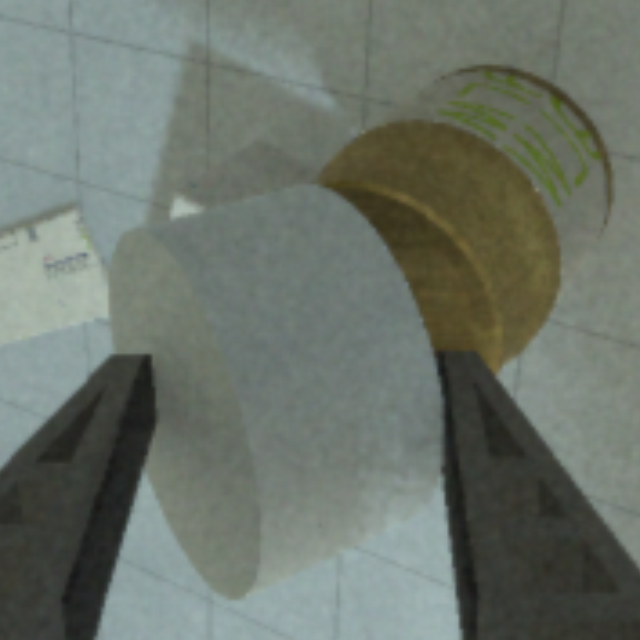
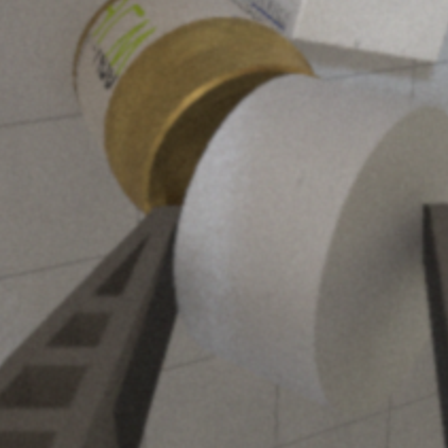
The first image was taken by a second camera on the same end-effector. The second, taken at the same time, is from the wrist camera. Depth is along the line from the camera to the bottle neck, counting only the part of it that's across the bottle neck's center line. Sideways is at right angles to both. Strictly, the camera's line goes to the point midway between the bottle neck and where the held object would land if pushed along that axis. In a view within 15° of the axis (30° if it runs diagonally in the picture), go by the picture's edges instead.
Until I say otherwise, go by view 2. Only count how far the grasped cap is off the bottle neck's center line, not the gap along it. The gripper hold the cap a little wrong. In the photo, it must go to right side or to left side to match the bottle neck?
Right side
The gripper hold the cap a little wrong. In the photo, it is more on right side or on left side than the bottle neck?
Left side
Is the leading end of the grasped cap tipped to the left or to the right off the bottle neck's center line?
Left
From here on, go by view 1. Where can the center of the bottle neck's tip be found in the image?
(369, 311)
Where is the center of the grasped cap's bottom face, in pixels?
(344, 350)
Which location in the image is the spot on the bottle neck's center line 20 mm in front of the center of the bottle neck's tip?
(296, 388)
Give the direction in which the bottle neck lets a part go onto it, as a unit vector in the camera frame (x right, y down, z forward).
[0.45, -0.30, 0.84]
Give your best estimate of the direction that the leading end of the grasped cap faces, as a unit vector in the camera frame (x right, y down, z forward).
[0.85, -0.19, 0.49]
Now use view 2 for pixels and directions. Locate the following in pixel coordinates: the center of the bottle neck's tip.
(256, 172)
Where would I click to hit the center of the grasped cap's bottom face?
(270, 212)
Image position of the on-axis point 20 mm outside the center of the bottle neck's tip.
(305, 233)
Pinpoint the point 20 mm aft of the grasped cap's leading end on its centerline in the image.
(383, 250)
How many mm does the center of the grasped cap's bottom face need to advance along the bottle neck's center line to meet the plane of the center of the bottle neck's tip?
11.1 mm
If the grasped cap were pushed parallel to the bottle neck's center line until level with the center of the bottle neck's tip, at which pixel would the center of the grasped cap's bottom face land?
(245, 179)
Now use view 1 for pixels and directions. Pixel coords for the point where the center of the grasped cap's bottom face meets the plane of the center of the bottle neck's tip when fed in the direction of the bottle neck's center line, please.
(382, 309)
